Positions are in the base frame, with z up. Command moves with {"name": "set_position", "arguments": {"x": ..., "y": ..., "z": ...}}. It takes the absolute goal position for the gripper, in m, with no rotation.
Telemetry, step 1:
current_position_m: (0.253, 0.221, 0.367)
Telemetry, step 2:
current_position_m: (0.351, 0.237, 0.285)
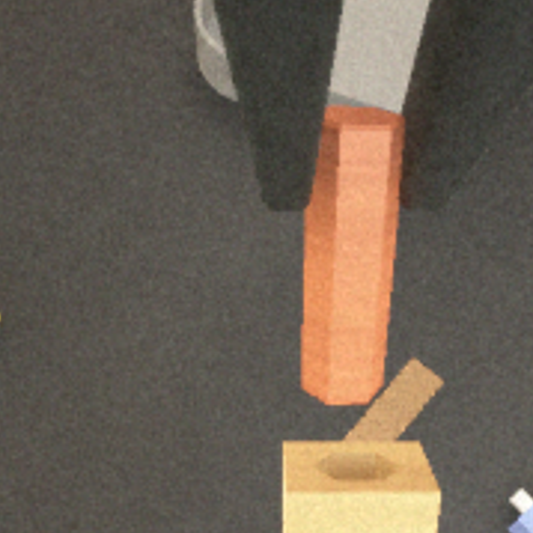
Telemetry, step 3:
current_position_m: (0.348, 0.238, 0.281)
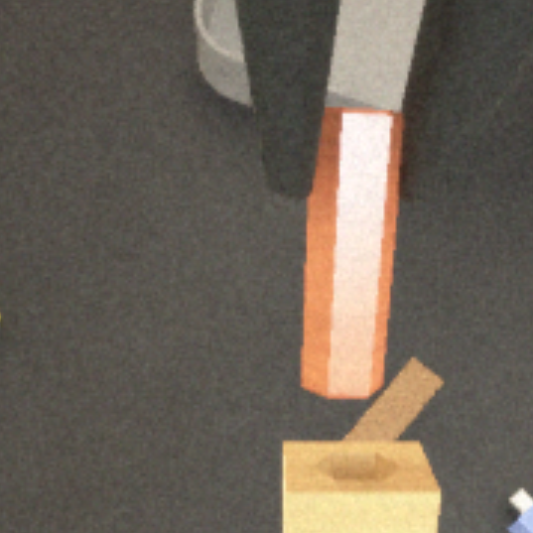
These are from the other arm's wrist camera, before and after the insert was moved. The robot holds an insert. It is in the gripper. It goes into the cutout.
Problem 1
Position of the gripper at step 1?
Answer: (0.253, 0.221, 0.367)
